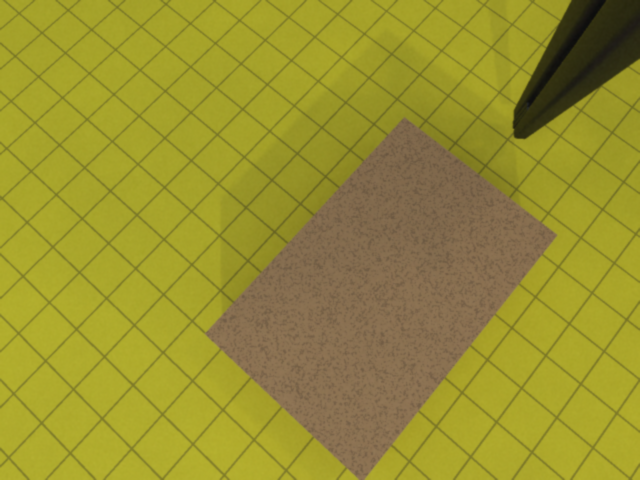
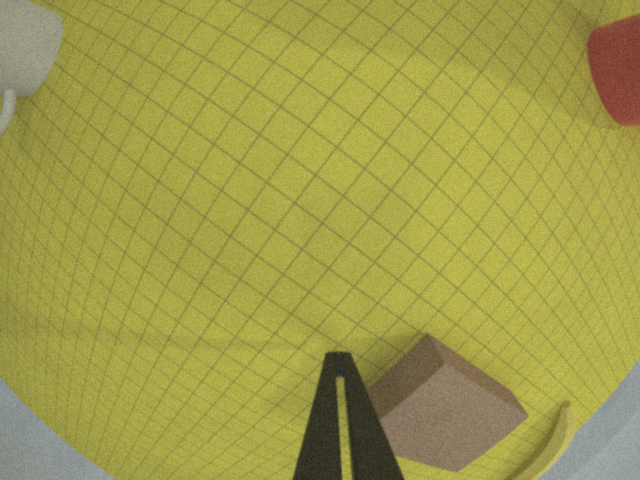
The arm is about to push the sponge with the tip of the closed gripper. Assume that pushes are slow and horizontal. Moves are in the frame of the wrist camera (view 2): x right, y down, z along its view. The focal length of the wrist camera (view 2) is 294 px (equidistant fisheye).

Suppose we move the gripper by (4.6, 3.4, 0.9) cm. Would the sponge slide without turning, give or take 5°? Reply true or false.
true
